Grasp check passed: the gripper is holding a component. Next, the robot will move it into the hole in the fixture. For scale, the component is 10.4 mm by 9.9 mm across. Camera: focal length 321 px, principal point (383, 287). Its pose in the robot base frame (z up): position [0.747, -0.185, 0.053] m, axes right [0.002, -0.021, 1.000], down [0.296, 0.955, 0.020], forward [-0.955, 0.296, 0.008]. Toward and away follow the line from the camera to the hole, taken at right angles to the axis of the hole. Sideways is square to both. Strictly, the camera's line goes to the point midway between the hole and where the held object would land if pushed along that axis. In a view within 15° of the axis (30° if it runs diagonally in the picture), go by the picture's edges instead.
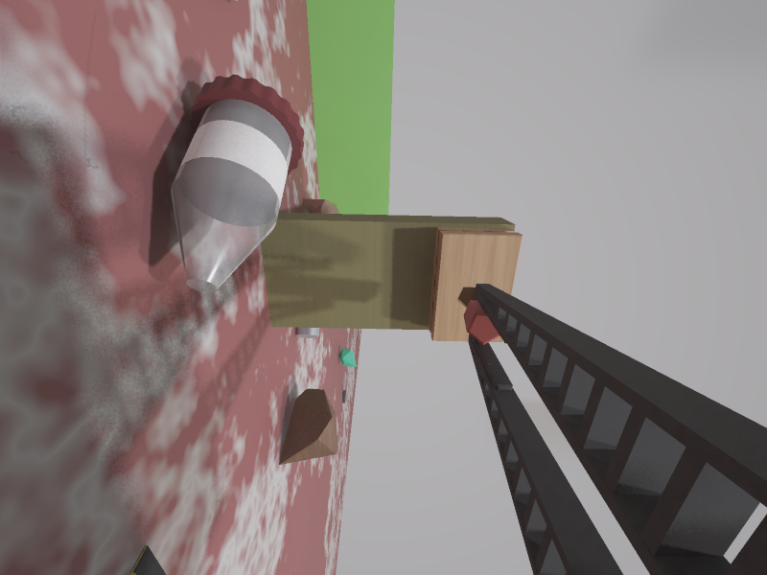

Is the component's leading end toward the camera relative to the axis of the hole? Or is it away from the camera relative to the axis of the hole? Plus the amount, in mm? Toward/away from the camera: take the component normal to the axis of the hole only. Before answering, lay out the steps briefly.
Leading end at (477, 311), hole at (470, 297)
Gap along the axis ≈ 14.3 mm
Pushed straight in, it lands at (468, 296)
Its miss has a component of 1.4 px toward the camera
Scale that way ≈ 2.12 px/mm
Offset = 1.4 / 2.12 = 0.7 mm
=> 0.7 mm toward

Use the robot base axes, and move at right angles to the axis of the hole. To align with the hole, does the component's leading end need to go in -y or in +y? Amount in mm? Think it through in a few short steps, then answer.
Move right ≈ 0.4 mm, along [0.05, -0.57, 0.82]
Move away from the camera ≈ 0.7 mm, along [-0.07, 0.82, 0.57]
y: 0.4 × -0.57 + 0.7 × 0.82 = 0.3 mm
=> 0.3 mm +y

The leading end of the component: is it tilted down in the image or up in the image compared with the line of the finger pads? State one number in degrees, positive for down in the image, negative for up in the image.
15

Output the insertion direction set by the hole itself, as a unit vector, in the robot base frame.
[-1.00, -0.09, 0.00]

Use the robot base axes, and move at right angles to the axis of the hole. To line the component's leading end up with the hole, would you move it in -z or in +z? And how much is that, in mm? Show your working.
Move right ≈ 0.4 mm, along [0.05, -0.57, 0.82]
Move away from the camera ≈ 0.7 mm, along [-0.07, 0.82, 0.57]
z: 0.4 × 0.82 + 0.7 × 0.57 = 0.7 mm
=> 0.7 mm +z

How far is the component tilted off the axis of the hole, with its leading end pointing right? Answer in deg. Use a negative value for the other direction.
2

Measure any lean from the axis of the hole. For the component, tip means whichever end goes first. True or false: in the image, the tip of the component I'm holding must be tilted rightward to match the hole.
False

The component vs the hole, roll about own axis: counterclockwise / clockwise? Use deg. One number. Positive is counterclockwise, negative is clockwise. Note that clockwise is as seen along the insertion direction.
0

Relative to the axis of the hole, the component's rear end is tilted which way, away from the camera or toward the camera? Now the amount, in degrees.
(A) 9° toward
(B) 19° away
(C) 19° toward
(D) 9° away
C

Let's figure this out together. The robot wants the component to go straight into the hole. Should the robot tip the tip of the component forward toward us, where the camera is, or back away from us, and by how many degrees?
Forward toward us, 19 degrees.

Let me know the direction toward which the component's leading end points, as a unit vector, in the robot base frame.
[-0.96, 0.17, 0.21]

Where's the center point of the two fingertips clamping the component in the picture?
(478, 313)

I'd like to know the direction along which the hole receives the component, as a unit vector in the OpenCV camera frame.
[0.00, -0.38, 0.93]

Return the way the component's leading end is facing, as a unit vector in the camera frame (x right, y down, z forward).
[0.21, -0.11, 0.97]

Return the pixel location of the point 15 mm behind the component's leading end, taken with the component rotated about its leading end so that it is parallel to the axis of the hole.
(489, 331)

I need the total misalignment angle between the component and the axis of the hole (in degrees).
19
